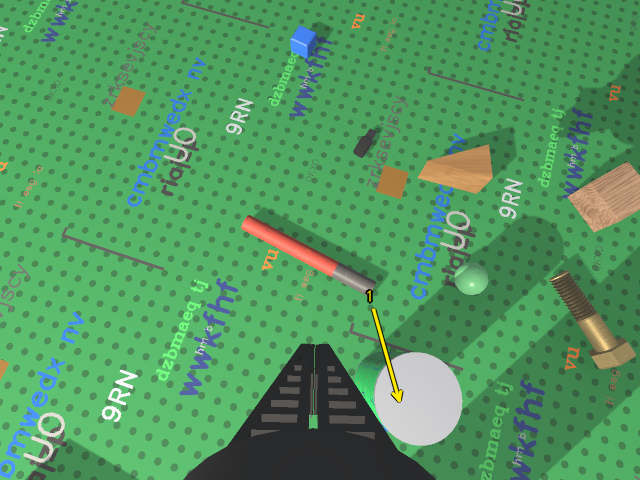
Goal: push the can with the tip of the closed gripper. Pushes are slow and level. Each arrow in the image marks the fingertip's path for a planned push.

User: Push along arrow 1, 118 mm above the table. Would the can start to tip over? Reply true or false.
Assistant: true

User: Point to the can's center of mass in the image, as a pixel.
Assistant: [397, 388]
